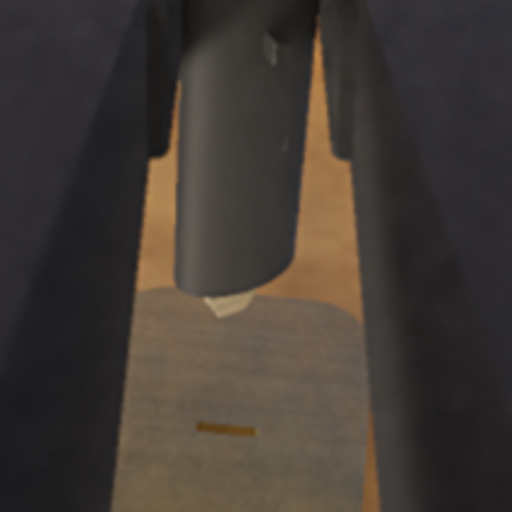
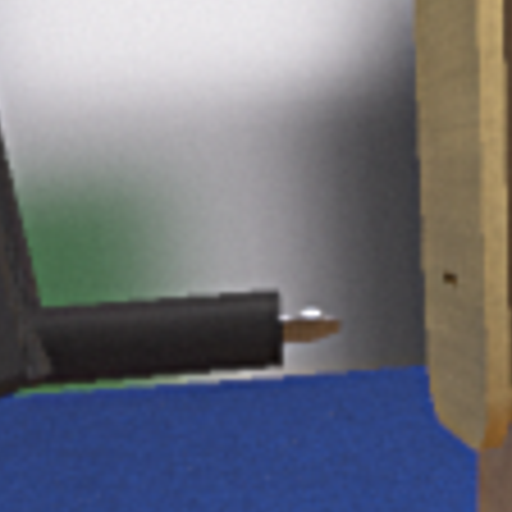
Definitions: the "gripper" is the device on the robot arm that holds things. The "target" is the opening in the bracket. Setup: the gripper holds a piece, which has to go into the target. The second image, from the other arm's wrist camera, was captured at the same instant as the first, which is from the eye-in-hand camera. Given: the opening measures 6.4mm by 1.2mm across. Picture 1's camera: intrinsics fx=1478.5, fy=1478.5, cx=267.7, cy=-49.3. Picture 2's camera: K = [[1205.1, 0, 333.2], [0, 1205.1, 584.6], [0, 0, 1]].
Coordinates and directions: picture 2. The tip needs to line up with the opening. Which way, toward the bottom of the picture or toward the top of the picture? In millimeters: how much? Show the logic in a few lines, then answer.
Tip at (339, 324), opening at (450, 278)
Gap along the axis ≈ 13.3 mm
Pushed straight in, it lands at (451, 315)
Its miss has a component of 36.9 px toward the bottom of the picture
Scale that way ≈ 8.78 px/mm
Offset = 36.9 / 8.78 = 4.2 mm
=> up, 4.2 mm
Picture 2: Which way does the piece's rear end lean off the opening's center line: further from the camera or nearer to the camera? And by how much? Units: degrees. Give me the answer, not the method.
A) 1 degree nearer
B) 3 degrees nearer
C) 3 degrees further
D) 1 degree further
C
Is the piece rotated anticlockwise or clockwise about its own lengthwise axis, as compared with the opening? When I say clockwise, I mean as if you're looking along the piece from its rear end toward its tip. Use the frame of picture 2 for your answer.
anticlockwise
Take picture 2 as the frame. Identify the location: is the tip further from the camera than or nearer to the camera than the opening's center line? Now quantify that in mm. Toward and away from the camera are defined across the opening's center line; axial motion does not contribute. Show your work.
Picture 2: tip at (339, 324), opening at (450, 278)
Picture 1: tip at (232, 310), opening at (226, 429)
Let g be the gap along the axis, d the offset away from picture 2's camera, and s the offset downward in picture 2
s ≈ 4.2 mm
In picture 2 it looks 13.0 mm out along the axis: 0.97 g + 0.23 d = 13.0
In picture 1 it looks 0.7 mm across the axis (right is positive): 1.0 d + 0.05 s = 0.7
Solving: g = 13.3 mm, d = 0.5 mm
=> further, 0.5 mm
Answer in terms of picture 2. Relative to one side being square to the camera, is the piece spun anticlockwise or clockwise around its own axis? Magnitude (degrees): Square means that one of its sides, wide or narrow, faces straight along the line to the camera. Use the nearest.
Can't tell exactly from this view: probably between 2 degrees clockwise and 38 degrees anticlockwise. I'd look again from closer, or from another side.
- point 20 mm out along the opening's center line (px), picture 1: (224, 297)
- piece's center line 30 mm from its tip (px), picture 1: (246, 83)
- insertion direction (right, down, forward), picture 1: [-0.01, 0.82, 0.58]
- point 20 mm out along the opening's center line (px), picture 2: (279, 292)
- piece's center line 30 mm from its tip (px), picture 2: (79, 345)
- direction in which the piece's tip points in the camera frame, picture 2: [0.99, -0.09, 0.07]
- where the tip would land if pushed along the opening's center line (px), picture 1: (232, 396)
